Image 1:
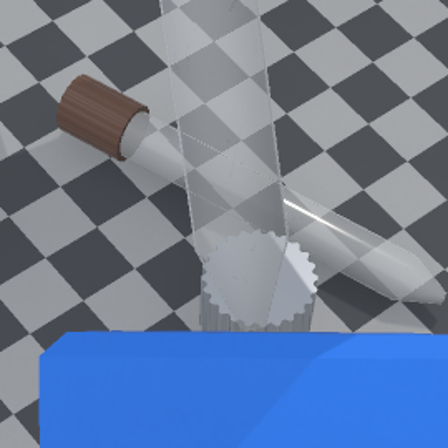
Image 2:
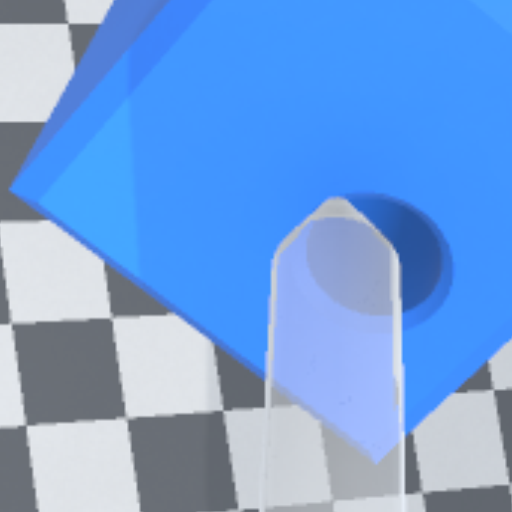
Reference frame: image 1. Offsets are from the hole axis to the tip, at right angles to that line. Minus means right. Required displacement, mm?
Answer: 5.3 mm

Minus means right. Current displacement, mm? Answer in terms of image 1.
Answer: -5.3 mm

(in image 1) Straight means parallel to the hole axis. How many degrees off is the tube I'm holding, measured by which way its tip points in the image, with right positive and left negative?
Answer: 8°

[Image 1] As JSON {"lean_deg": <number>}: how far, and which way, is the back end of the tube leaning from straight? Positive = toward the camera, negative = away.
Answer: {"lean_deg": 4}

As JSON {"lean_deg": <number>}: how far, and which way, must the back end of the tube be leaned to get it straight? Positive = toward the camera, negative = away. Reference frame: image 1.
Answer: {"lean_deg": -4}

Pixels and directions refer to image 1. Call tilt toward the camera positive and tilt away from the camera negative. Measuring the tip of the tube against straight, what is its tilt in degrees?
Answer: -4°

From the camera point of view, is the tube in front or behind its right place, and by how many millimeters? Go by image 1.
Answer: In front, 2.3 mm
